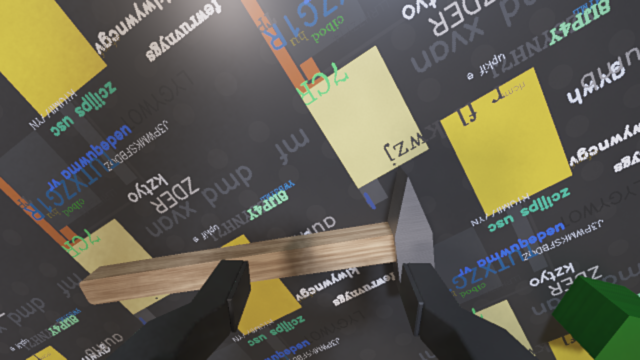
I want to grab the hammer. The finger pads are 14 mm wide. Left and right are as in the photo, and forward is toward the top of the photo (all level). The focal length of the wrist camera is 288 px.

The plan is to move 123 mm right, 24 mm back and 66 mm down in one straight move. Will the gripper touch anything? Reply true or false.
true

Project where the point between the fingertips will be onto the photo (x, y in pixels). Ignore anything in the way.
[517, 242]
